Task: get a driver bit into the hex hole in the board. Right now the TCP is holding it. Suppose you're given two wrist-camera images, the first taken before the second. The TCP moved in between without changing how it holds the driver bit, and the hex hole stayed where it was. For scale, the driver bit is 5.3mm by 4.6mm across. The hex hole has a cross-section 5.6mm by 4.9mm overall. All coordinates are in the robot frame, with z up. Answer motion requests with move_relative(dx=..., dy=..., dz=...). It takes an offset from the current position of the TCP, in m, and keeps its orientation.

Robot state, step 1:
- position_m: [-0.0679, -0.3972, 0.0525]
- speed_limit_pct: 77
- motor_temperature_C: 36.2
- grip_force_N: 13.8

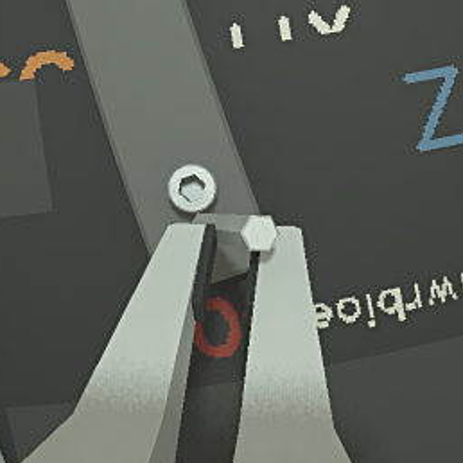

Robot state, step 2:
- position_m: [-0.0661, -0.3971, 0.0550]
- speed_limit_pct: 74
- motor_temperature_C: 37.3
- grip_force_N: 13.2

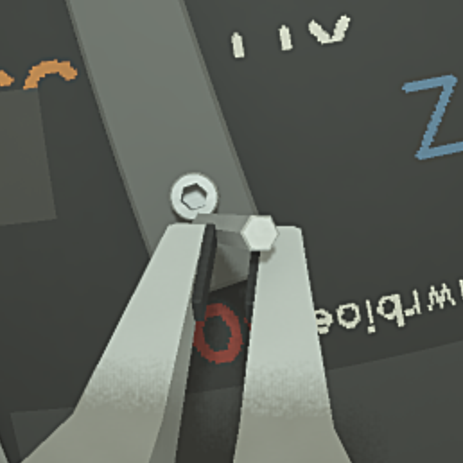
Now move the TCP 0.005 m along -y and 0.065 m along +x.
move_relative(dx=0.0650, dy=-0.0050, dz=0.0000)

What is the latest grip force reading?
13.2 N
